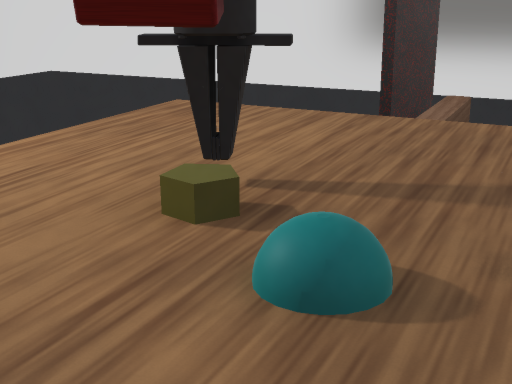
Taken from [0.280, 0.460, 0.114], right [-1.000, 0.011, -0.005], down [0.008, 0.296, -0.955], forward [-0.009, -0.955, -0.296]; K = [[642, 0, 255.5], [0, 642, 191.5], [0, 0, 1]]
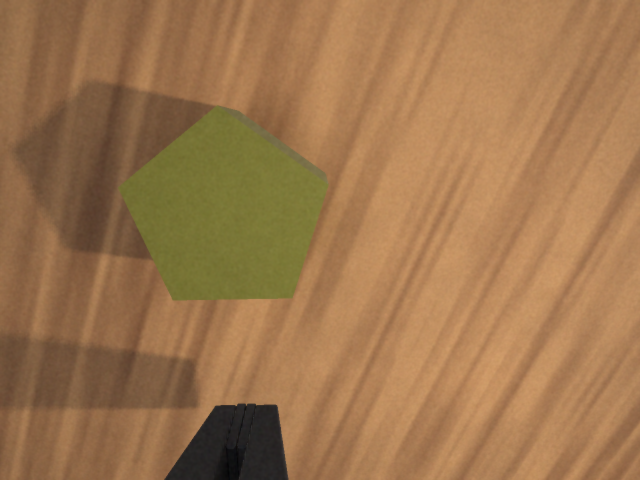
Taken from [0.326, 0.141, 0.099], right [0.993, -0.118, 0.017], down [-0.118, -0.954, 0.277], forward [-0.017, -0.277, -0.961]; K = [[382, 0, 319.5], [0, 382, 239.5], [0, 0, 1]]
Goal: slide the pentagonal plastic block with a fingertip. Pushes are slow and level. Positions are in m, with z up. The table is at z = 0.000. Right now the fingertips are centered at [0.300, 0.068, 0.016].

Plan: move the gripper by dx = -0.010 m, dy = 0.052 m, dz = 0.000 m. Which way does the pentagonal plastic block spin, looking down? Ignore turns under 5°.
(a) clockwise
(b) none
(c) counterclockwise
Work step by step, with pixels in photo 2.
The push goes from [248, 428] to [165, 245].
In photo 2, it goes mostly up.
The center of mass is at [236, 208]. Projected to the push's height, it's at [232, 213].
The push's line passes left of the center of mass.
Pushing up, left of the center of mass, turns it clockwise.
Answer: a
